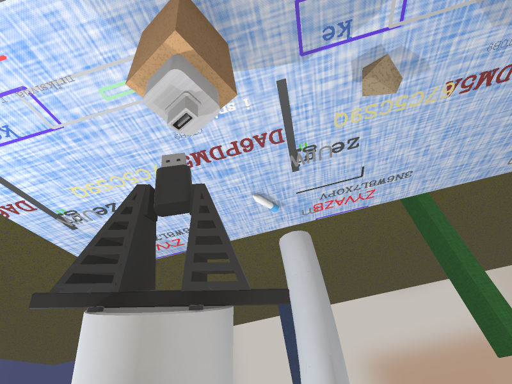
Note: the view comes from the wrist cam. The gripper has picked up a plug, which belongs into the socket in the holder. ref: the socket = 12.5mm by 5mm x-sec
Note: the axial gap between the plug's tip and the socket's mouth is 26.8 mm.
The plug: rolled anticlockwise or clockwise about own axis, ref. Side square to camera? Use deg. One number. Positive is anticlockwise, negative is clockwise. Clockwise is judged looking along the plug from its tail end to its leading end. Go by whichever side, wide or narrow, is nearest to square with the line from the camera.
12

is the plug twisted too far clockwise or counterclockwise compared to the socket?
clockwise

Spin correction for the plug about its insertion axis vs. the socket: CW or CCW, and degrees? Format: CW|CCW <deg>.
CCW 38

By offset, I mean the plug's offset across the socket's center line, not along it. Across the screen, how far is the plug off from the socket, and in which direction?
3 mm to the left

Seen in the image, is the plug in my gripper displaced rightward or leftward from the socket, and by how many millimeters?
Leftward, 3 mm

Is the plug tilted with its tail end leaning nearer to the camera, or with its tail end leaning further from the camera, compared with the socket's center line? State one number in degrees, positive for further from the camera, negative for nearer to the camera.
-3

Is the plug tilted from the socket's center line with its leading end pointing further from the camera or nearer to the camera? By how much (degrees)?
3 degrees further

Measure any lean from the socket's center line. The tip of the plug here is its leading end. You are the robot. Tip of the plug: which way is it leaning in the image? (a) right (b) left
b

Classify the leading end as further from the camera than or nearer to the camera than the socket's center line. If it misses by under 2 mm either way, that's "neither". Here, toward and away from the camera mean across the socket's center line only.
Further
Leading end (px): (174, 156)
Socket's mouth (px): (182, 121)
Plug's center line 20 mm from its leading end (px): (174, 182)
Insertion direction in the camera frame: [-0.14, -0.76, 0.63]
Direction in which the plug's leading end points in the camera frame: [-0.20, -0.72, 0.66]
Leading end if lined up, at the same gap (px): (180, 151)
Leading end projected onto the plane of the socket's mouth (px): (176, 126)
